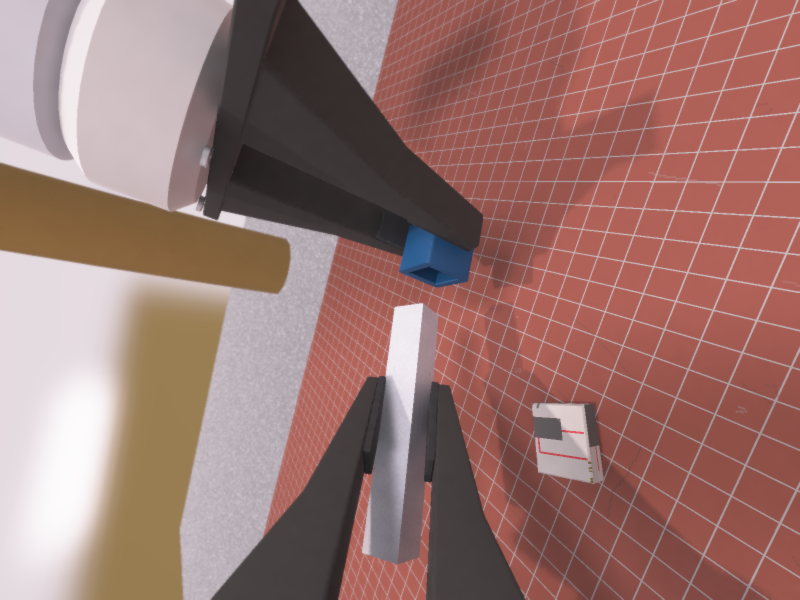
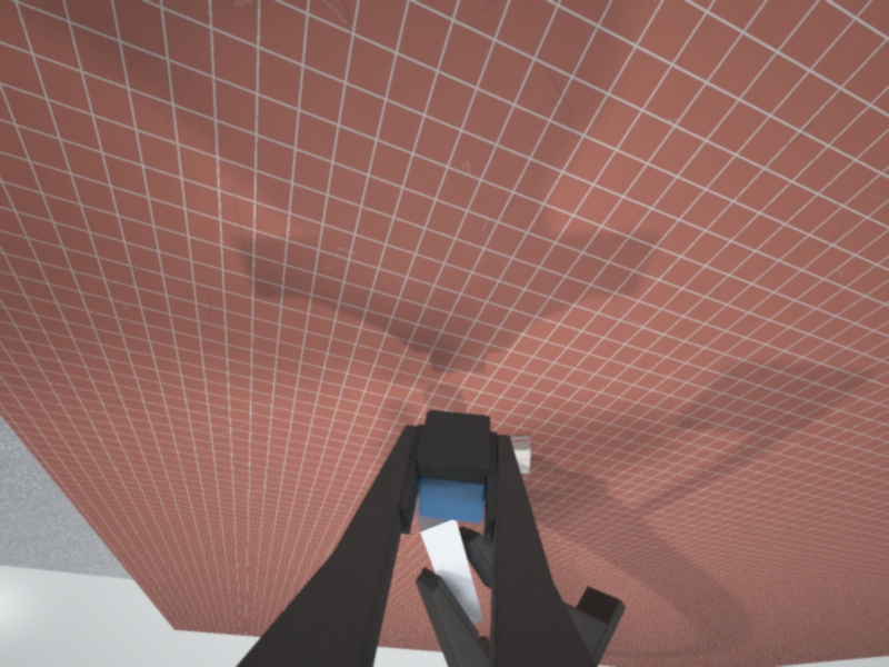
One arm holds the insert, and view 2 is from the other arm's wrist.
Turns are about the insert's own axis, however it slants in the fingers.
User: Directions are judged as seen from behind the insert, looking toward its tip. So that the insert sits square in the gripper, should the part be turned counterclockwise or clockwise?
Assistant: clockwise
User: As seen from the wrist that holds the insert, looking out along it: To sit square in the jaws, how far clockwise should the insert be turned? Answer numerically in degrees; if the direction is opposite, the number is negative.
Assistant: +30
